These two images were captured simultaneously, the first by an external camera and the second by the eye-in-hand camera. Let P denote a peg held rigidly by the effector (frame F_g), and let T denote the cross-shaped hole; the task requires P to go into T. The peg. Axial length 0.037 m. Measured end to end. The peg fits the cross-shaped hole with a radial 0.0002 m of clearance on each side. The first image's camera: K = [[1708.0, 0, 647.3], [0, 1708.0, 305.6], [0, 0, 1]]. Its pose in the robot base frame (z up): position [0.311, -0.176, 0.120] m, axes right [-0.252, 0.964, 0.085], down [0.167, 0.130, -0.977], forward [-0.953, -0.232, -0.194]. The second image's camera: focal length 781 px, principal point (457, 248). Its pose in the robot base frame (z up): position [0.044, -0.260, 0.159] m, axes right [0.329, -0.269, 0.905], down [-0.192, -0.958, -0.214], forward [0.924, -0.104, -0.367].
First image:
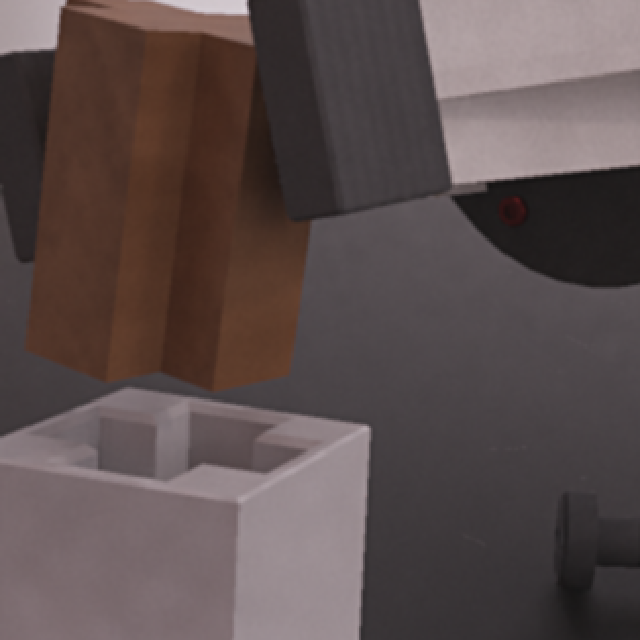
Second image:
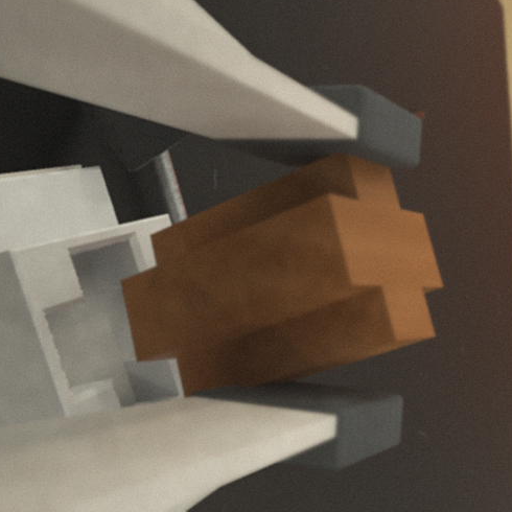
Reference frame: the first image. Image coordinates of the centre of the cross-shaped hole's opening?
(177, 437)
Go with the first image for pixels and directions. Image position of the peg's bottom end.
(160, 348)
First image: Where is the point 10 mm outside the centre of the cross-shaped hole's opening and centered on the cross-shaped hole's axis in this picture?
(180, 352)
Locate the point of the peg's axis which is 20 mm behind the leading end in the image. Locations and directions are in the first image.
(181, 174)
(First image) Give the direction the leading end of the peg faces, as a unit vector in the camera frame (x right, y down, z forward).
[-0.18, 0.96, 0.23]
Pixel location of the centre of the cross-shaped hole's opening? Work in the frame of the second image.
(132, 327)
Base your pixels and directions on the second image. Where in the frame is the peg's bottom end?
(195, 318)
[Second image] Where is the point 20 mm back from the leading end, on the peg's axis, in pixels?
(296, 280)
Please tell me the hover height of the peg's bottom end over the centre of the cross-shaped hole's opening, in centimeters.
1.08
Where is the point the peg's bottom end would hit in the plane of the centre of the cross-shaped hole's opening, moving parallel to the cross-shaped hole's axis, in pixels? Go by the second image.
(144, 330)
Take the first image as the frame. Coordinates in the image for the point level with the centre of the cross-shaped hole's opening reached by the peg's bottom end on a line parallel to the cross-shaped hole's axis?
(157, 441)
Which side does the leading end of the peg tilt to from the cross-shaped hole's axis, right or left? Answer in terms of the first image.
left
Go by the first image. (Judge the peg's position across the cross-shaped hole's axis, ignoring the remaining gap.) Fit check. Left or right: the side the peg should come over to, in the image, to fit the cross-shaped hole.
Right
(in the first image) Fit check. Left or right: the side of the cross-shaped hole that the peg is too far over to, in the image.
Left
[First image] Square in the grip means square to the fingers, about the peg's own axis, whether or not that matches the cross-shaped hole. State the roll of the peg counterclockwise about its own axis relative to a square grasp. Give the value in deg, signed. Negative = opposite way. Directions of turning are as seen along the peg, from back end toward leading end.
1
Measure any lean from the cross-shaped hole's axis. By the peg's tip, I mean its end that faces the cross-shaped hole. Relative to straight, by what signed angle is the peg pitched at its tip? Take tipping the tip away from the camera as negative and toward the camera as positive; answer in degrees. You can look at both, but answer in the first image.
-4°
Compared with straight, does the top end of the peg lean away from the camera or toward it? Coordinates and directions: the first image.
toward
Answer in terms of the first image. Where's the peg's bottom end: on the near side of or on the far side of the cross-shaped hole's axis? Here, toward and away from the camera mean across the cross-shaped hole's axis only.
near side
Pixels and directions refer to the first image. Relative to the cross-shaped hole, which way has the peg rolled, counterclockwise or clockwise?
clockwise
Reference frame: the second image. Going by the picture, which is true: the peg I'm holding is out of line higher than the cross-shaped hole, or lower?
lower
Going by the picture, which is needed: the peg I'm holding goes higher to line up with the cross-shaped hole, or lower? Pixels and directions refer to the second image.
higher
